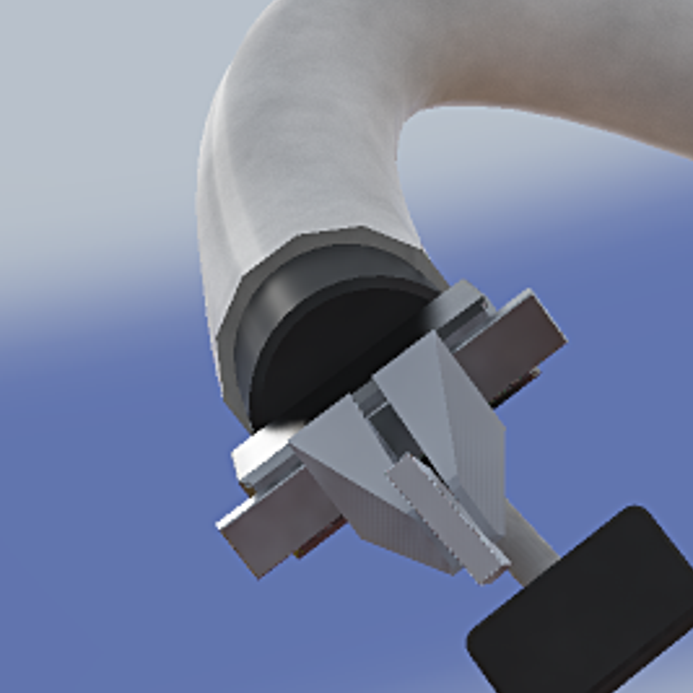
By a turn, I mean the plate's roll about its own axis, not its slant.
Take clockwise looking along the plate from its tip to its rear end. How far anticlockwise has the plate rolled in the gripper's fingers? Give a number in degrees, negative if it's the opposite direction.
4

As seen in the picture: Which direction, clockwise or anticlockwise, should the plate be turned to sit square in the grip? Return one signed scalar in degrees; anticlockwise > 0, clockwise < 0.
-4

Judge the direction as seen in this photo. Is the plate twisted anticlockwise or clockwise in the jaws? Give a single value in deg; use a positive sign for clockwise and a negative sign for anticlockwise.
-4

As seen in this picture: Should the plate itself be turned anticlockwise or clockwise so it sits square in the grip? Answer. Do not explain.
Clockwise
